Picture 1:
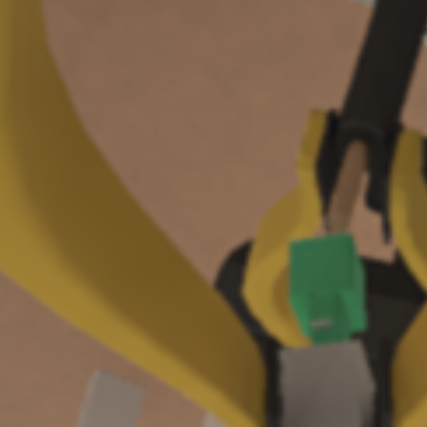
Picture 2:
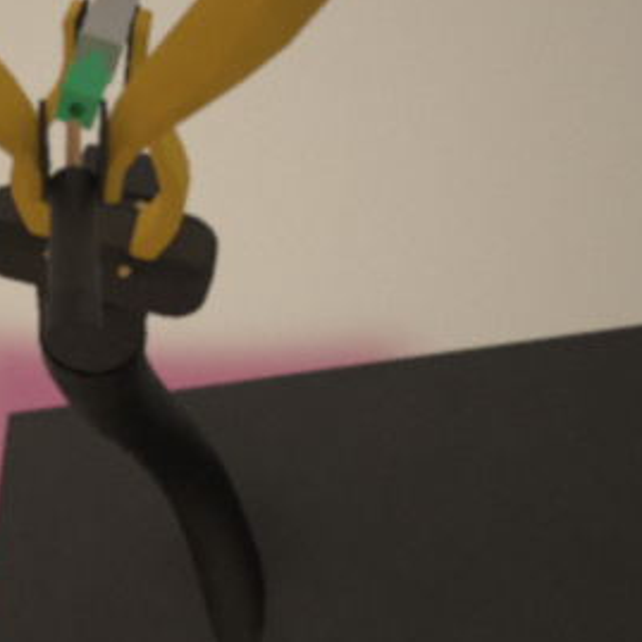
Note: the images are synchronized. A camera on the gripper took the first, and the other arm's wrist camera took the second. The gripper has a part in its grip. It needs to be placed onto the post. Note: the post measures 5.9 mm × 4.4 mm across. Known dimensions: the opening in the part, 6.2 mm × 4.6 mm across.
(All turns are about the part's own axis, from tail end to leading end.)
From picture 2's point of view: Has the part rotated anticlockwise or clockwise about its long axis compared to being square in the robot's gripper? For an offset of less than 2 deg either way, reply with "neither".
clockwise

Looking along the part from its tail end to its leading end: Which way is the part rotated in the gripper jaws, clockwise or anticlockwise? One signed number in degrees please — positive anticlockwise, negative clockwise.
+11

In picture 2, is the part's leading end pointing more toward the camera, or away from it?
toward
